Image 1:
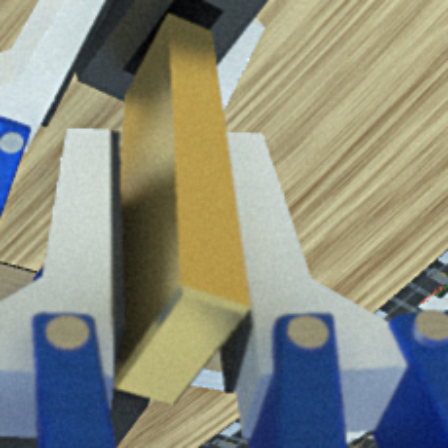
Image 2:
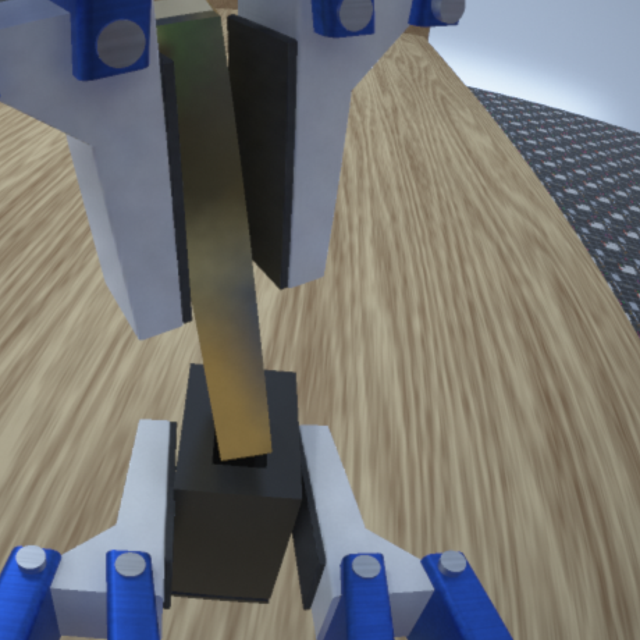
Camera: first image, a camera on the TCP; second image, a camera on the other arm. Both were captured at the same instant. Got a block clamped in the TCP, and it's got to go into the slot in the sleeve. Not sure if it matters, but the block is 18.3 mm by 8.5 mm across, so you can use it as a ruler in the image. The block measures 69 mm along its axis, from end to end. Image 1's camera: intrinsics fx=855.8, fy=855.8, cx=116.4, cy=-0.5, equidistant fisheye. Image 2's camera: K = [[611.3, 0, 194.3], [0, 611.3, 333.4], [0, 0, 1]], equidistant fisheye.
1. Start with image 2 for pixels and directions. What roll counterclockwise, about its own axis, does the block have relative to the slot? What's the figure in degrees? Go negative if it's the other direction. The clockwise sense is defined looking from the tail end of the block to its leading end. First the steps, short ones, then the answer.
Across its leading end, its midline runs from [220, 422] to [260, 416]
Matched to the slot, that would run from [220, 420] to [260, 418]
So it's rolled about 9° counterclockwise
Answer: +9

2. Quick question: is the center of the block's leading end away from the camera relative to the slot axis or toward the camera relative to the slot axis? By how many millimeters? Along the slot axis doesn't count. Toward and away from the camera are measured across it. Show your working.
Image 2: leading end at [240, 419], slot at [241, 425]
Image 1: leading end at [167, 62], slot at [172, 40]
Let g be the gap along the axis, d the offset away from image 2's camera, and s the offset to the right in image 2
s ≈ -0.2 mm
In image 2 it looks 1.0 mm out along the axis: 0.68 g + 0.74 d = 1.0
In image 1 it looks 3.5 mm out along the axis: 0.56 g - 0.48 d + 0.67 s = 3.5
Solving: g = 4.3 mm, d = -2.6 mm
Answer: 2.6 mm toward

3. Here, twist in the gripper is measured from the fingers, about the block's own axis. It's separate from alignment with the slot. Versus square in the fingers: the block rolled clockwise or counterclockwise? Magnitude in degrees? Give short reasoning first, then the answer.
Across its leading end, its midline runs from [220, 422] to [260, 416]
Square in the fingers, that would run from [222, 427] to [258, 411]
So it's rolled about 21° clockwise
Answer: 21° clockwise

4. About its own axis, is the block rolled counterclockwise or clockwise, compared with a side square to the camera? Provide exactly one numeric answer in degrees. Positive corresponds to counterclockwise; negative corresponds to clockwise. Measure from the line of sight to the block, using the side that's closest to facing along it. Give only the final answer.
+1

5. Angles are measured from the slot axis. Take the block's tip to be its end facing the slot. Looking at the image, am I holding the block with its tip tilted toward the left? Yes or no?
No
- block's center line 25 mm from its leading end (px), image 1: [170, 139]
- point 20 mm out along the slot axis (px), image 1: [195, 106]
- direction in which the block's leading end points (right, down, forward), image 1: [0.03, -0.40, 0.91]
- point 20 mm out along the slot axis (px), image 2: [252, 342]
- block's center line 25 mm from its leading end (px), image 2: [223, 305]
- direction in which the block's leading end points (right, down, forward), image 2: [0.15, 0.77, 0.61]
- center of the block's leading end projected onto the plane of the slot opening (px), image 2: [238, 435]
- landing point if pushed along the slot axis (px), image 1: [163, 50]
